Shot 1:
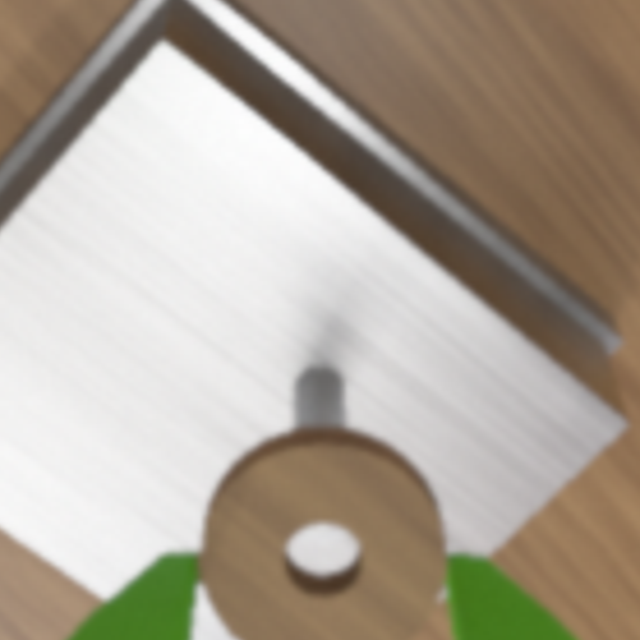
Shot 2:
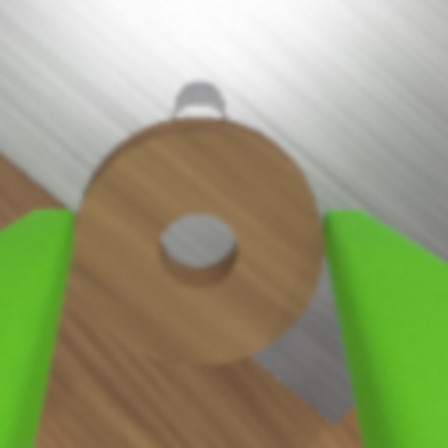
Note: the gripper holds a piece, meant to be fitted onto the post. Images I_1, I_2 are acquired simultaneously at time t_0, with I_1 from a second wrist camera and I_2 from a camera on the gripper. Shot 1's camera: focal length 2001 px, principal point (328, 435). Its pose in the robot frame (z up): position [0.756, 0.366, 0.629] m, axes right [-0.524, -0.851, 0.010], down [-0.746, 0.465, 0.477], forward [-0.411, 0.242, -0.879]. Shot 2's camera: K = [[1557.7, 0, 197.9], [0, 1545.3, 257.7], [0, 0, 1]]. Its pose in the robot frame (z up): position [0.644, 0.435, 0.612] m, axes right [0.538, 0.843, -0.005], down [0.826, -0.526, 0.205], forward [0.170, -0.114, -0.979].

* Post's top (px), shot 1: (320, 521)
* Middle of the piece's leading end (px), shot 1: (322, 538)
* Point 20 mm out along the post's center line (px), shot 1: (322, 626)
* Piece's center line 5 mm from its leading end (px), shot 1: (323, 558)
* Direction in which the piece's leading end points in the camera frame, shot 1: [-0.01, -0.34, 0.94]
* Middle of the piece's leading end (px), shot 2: (198, 231)
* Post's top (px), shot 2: (198, 135)
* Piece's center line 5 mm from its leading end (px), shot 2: (198, 248)
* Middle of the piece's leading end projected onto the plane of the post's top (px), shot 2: (199, 204)
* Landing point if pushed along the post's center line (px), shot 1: (321, 460)

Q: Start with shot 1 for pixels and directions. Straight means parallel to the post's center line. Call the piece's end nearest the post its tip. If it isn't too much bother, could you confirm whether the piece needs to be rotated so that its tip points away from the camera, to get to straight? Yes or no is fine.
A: No

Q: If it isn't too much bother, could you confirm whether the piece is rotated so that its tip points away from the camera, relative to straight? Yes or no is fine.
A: Yes

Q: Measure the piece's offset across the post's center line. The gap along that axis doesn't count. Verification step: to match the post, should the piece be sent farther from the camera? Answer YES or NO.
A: YES

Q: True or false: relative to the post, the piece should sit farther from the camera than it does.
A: True

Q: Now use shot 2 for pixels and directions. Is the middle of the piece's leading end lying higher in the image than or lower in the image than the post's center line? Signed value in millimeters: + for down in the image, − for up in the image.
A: 7.5
